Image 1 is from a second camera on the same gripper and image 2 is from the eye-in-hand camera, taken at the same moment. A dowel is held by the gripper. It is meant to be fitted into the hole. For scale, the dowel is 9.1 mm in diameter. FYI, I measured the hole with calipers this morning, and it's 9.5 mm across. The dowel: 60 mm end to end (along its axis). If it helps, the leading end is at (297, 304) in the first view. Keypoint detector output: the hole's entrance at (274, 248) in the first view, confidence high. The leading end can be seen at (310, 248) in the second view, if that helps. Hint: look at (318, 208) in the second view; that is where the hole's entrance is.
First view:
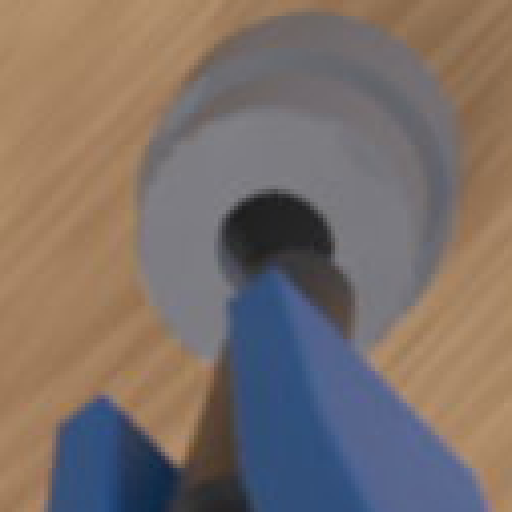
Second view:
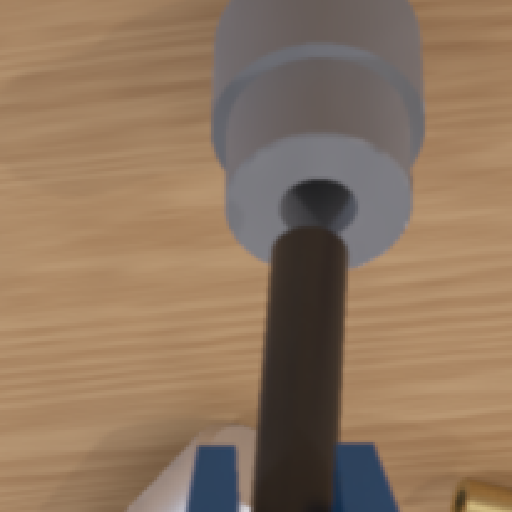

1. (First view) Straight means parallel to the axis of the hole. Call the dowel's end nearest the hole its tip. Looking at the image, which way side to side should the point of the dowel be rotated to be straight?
Right
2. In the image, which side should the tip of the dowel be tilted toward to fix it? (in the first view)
Right
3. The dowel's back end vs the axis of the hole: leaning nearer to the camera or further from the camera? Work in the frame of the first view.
Nearer
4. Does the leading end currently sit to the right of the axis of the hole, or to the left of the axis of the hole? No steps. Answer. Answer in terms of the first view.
Right
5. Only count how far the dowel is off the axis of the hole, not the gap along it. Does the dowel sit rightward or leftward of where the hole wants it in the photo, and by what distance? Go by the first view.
Rightward, 3 mm
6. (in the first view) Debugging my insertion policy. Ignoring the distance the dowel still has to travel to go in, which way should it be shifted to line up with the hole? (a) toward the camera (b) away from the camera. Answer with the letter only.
a
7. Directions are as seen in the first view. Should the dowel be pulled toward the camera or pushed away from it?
pulled
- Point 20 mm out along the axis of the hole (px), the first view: (245, 317)
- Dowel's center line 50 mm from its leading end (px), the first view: (248, 501)
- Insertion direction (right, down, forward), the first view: [0.16, -0.37, 0.92]
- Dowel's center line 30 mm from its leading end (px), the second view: (297, 445)
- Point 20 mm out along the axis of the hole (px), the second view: (319, 330)
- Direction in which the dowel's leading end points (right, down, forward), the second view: [0.09, -0.82, 0.56]
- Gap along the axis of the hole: 10 mm
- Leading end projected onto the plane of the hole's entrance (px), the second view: (309, 188)
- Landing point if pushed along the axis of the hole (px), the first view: (309, 270)
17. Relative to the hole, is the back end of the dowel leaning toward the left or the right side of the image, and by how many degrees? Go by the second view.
Toward the left side, 2.9 degrees
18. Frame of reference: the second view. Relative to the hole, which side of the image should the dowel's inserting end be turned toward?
Left
